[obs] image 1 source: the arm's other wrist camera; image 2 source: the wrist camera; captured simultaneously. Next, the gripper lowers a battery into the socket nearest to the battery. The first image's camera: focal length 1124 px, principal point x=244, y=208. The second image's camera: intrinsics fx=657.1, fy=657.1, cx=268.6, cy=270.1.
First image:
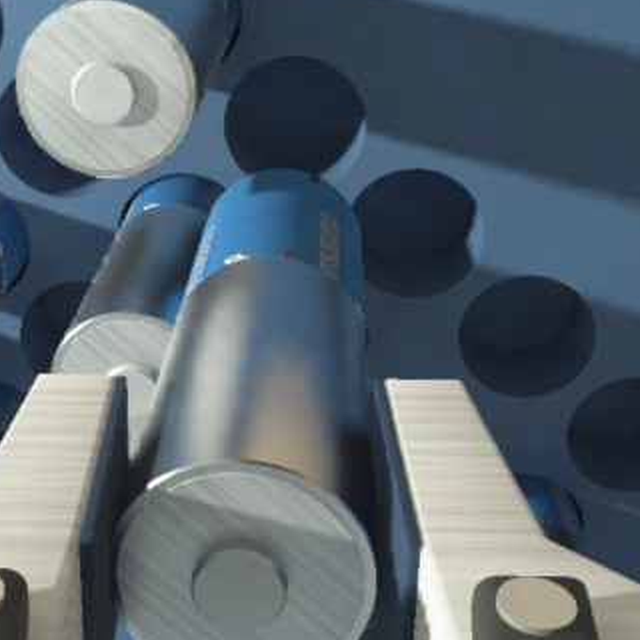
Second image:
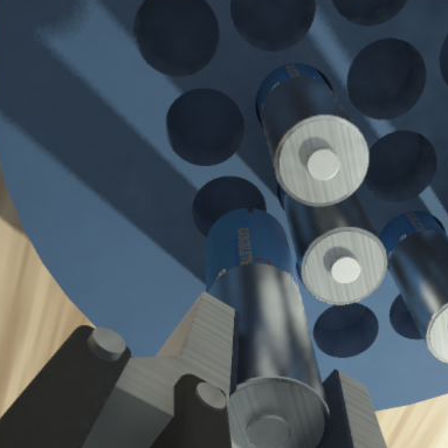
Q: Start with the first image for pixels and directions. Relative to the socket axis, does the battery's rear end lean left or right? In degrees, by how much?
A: 0 degrees
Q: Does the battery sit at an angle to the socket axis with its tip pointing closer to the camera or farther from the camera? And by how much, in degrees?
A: 0 degrees
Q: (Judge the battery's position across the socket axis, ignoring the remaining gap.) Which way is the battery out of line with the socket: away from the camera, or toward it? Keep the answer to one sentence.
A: It is out of line away from the camera.
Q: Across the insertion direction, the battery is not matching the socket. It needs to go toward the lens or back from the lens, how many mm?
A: Toward the lens, 6.3 mm.
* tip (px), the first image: x=282, y=241
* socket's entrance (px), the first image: x=294, y=126
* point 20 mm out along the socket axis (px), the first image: x=289, y=163
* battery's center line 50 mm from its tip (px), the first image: x=257, y=440
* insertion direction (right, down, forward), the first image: [0.08, -0.34, 0.94]
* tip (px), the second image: x=246, y=244
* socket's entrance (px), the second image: x=229, y=211
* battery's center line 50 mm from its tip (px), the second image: x=259, y=357
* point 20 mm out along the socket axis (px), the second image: x=231, y=238
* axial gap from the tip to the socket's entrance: 34.8 mm
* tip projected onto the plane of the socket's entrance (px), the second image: x=241, y=195
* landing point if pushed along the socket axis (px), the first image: x=292, y=163
